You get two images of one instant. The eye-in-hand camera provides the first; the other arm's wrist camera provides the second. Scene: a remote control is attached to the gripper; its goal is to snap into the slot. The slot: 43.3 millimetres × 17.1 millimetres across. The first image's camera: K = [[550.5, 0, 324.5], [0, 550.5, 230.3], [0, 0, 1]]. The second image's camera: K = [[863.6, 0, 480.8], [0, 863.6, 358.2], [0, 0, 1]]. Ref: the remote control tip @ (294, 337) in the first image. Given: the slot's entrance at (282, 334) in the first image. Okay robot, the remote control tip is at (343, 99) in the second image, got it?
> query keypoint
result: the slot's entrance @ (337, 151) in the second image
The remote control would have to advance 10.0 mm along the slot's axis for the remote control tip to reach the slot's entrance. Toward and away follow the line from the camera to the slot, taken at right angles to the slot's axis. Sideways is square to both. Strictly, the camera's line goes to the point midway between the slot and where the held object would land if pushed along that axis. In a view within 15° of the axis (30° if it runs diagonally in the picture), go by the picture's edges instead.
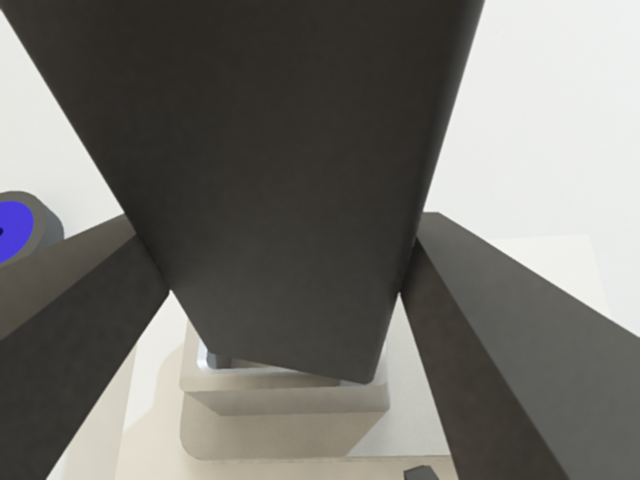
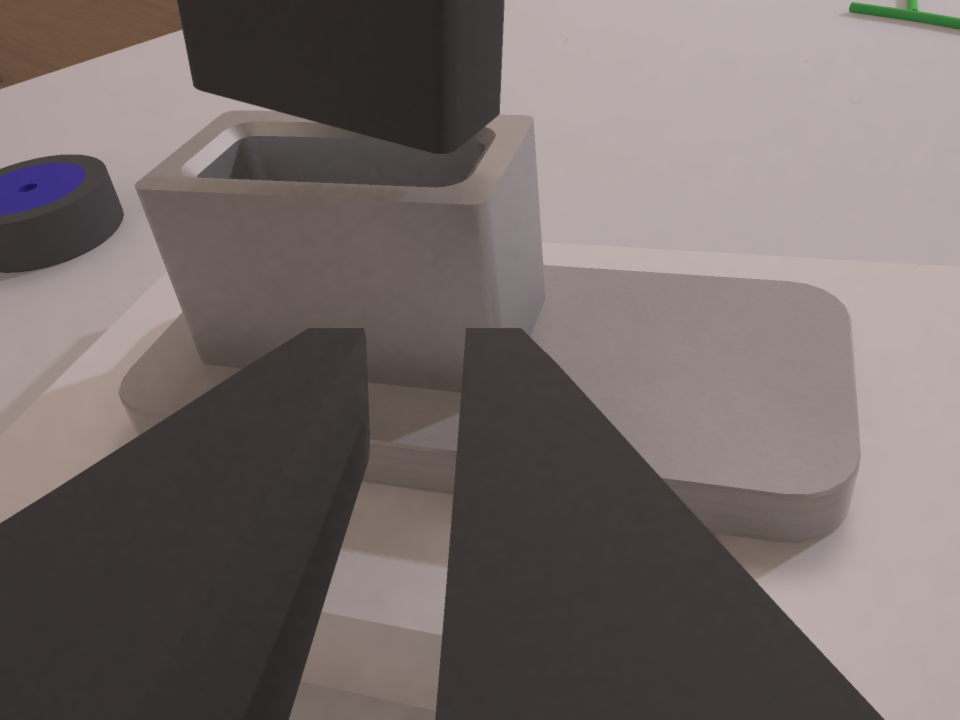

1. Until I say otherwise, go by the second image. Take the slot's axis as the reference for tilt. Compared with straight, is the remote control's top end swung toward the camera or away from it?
The top end is swung toward the camera.
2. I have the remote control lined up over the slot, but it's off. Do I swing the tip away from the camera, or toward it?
Toward the camera.
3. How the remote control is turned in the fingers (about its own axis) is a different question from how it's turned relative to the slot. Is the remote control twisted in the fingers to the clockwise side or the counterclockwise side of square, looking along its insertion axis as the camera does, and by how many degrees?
the clockwise side, 11 degrees
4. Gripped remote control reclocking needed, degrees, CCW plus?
+11°
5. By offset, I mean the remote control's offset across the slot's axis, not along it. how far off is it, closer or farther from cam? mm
closer, 6 mm
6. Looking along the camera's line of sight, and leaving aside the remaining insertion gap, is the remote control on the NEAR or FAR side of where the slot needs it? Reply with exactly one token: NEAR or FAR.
NEAR
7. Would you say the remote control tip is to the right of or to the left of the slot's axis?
right
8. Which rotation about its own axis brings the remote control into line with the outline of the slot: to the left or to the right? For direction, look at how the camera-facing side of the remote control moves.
right
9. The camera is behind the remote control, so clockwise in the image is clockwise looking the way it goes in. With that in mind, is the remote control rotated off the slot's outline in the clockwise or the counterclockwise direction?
It's rotated off in the clockwise direction.
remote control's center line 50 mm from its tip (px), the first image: (280, 243)
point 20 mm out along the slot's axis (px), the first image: (266, 307)
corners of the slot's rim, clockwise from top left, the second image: (185, 171), (239, 125), (488, 130), (455, 182)
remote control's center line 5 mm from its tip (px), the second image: (341, 64)
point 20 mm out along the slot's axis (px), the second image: (308, 16)
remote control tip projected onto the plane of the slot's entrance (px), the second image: (357, 165)
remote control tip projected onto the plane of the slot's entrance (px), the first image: (301, 349)
